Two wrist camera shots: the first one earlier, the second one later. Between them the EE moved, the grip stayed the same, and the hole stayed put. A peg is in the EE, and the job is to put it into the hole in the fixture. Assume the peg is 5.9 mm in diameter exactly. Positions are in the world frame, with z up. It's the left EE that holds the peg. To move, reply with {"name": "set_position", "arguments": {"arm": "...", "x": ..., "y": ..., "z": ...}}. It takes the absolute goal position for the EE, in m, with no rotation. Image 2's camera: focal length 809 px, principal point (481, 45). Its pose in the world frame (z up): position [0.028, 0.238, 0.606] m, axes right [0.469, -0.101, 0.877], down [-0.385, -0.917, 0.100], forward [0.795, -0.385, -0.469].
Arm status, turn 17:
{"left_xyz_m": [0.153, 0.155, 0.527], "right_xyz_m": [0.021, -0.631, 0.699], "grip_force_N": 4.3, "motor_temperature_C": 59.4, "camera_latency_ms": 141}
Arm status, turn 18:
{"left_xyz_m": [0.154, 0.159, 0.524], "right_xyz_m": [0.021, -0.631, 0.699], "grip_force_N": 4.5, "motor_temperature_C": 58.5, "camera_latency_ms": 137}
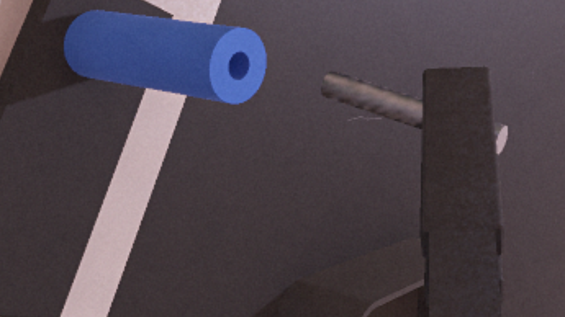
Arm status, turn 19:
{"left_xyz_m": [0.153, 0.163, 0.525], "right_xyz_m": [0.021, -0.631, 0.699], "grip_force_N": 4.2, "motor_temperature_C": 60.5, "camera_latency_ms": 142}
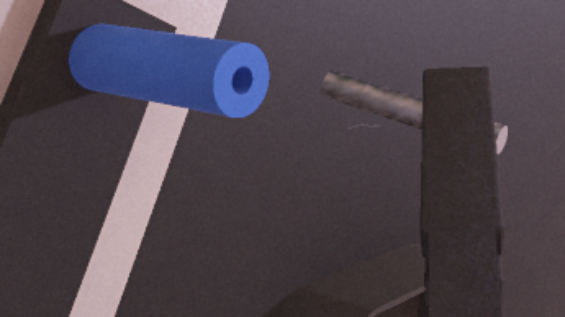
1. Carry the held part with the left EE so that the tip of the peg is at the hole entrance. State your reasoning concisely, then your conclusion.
Now at [0.153, 0.163, 0.525]
Move by [-0.003, -0.001, -0.022]
x: 0.153 - 0.003 = 0.150
y: 0.163 - 0.001 = 0.162
z: 0.525 - 0.022 = 0.503
=> {"name": "set_position", "arguments": {"arm": "left", "x": 0.150, "y": 0.162, "z": 0.503}}

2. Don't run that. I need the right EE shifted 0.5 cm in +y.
{"name": "set_position", "arguments": {"arm": "right", "x": 0.021, "y": -0.626, "z": 0.699}}
